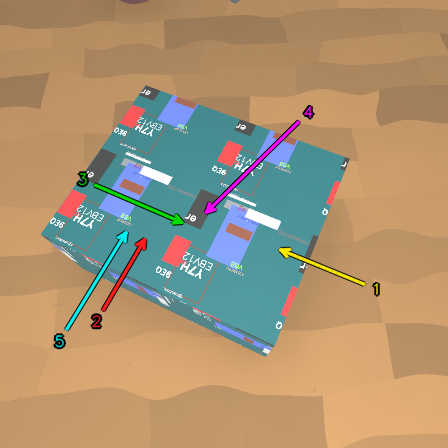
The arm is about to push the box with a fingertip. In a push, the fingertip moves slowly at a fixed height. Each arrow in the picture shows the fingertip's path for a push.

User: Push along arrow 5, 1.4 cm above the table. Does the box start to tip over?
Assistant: No.
